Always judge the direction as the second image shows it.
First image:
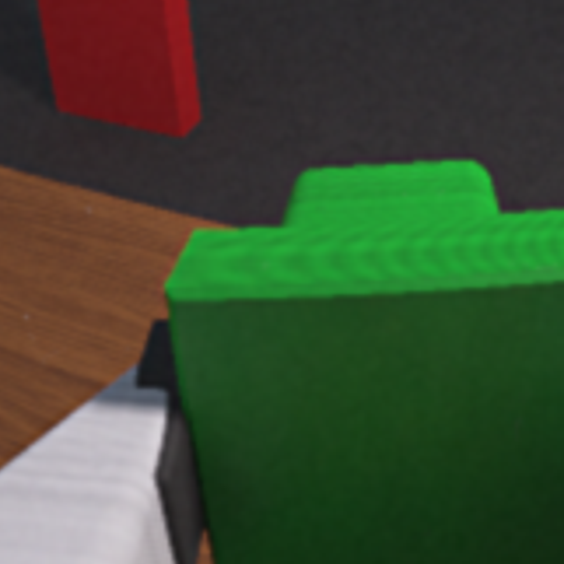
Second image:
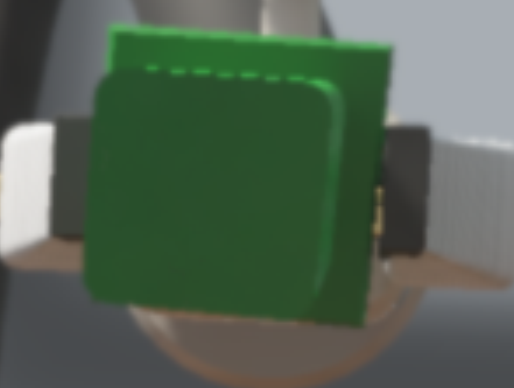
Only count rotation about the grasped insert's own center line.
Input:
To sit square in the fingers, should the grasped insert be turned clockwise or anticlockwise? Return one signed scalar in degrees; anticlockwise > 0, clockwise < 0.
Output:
3
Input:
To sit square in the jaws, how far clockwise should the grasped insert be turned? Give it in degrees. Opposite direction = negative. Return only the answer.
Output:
-3
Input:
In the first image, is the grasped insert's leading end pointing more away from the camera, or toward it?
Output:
away
